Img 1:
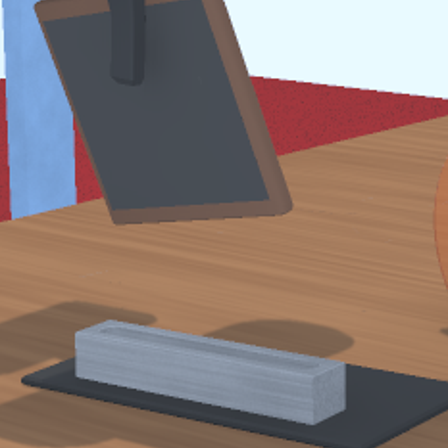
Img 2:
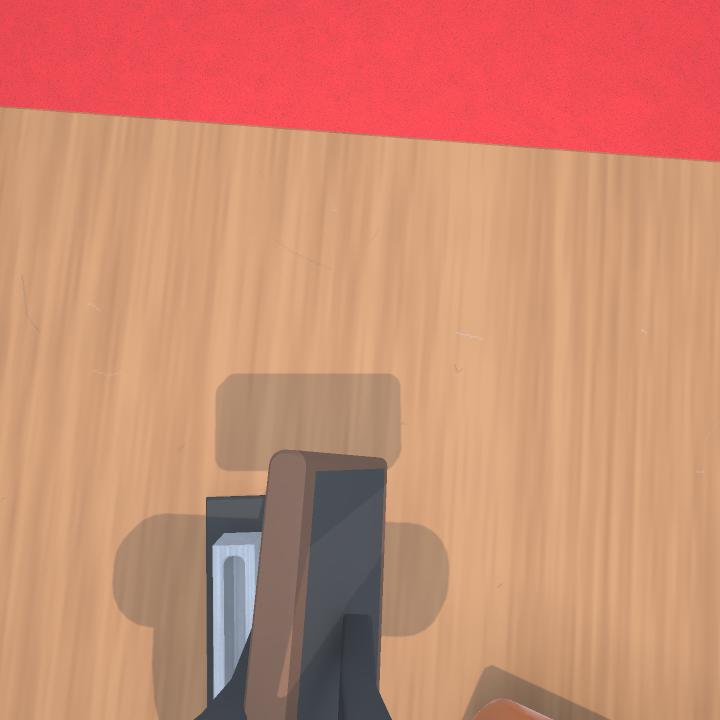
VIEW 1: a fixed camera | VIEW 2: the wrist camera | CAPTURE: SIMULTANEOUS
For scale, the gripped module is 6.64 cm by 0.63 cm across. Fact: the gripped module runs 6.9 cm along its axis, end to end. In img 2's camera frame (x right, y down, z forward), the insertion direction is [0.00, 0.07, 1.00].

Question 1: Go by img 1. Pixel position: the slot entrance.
(206, 346)

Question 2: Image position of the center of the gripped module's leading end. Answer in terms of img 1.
(200, 216)

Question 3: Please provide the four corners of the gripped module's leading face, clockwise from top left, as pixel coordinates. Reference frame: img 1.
(114, 225), (125, 217), (293, 207), (282, 215)

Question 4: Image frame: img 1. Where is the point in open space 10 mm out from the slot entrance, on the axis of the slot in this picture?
(205, 308)

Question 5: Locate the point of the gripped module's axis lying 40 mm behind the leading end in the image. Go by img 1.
(154, 86)

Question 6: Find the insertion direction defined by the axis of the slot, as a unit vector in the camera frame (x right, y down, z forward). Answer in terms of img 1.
[0.02, 0.97, 0.25]

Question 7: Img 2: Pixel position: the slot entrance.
(234, 657)

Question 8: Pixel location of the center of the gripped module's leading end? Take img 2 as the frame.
(373, 571)

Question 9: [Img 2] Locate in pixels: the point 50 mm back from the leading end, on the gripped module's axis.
(313, 640)

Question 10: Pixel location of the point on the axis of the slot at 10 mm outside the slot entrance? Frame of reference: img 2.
(224, 678)

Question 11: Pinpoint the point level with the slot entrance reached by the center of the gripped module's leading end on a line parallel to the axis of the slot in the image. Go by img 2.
(371, 544)

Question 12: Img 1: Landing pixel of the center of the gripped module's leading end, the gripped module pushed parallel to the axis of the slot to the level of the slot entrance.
(202, 287)

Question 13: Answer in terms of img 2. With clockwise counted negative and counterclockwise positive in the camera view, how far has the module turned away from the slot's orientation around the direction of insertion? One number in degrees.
-4°

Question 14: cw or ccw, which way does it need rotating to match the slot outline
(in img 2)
ccw

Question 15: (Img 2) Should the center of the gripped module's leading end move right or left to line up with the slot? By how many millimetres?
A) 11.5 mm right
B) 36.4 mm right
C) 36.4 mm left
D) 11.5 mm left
C

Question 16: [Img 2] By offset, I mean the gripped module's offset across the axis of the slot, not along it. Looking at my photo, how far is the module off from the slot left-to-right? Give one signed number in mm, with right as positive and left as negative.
+36.4 mm

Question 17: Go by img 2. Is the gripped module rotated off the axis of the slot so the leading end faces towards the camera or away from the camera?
away

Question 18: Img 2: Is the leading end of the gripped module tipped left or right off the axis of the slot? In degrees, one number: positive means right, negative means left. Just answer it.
+17

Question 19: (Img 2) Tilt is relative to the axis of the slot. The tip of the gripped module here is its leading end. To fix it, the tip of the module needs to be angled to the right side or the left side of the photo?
It needs to be angled to the left side.

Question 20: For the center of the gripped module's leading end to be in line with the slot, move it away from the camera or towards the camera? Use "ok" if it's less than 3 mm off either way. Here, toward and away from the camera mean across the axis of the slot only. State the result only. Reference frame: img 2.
away

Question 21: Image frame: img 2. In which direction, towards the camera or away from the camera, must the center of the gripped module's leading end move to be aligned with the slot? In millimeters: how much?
away, 48.5 mm

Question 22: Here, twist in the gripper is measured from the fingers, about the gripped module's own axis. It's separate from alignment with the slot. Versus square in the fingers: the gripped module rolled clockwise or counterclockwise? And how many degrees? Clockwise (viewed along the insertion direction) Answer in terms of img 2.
clockwise, 1°

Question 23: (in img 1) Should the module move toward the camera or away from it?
toward
